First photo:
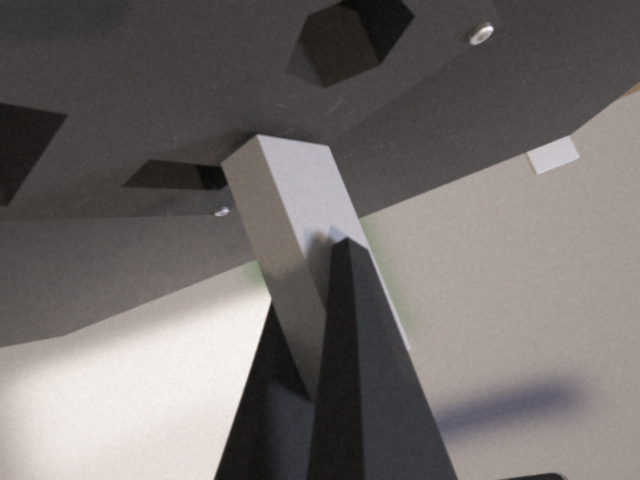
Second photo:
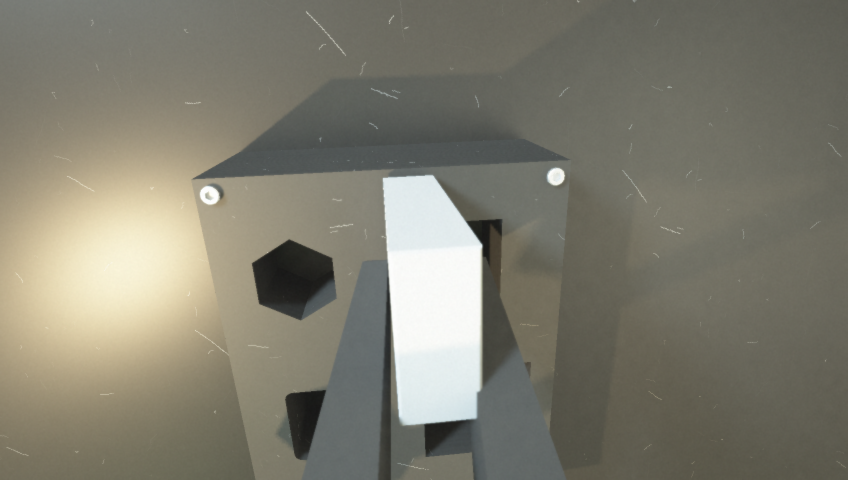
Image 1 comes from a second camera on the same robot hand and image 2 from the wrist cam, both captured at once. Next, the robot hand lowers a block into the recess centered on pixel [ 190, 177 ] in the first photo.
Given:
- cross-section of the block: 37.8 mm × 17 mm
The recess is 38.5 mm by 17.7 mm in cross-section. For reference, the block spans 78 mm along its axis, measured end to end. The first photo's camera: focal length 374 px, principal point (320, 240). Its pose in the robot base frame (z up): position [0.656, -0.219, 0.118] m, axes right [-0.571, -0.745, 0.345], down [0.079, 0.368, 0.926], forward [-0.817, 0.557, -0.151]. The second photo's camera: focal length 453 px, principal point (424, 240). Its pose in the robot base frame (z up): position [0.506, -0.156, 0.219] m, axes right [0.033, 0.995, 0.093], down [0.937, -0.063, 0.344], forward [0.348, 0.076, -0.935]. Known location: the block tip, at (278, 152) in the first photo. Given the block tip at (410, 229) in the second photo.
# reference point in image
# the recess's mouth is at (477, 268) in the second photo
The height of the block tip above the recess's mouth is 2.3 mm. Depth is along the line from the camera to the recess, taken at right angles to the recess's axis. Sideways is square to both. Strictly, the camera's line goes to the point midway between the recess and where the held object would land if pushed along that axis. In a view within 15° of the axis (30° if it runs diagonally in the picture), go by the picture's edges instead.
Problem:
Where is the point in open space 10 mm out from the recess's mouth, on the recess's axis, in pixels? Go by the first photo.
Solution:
(198, 204)
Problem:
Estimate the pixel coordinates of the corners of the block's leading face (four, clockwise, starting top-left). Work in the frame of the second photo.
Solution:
(384, 179), (431, 176), (434, 275), (391, 278)
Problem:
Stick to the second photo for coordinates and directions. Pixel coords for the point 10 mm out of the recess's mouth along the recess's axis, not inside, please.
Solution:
(483, 280)
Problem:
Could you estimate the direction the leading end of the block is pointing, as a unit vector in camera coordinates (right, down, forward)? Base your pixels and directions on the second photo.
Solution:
[-0.10, -0.30, 0.95]
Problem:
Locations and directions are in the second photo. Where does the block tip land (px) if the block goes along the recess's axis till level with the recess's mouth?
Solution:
(410, 227)
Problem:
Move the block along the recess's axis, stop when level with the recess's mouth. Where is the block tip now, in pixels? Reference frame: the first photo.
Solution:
(276, 146)
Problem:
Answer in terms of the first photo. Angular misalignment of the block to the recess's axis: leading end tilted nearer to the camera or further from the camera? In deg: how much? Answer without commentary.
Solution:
nearer, 2°
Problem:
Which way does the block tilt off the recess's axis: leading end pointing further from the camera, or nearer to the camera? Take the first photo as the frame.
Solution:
nearer
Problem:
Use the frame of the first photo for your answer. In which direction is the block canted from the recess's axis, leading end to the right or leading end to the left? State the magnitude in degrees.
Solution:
left, 1°
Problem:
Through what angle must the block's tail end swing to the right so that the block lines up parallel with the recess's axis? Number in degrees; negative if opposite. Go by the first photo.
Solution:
-1
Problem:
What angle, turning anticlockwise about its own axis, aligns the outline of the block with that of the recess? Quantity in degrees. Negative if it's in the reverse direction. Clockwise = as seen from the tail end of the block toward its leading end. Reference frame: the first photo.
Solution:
0
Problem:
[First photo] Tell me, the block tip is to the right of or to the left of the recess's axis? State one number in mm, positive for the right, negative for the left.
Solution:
+30.6
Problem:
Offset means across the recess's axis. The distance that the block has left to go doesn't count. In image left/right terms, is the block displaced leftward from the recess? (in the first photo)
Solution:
No
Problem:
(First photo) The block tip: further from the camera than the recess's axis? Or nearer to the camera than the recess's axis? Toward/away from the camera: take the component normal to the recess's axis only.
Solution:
nearer
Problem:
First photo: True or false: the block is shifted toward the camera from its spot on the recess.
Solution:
True
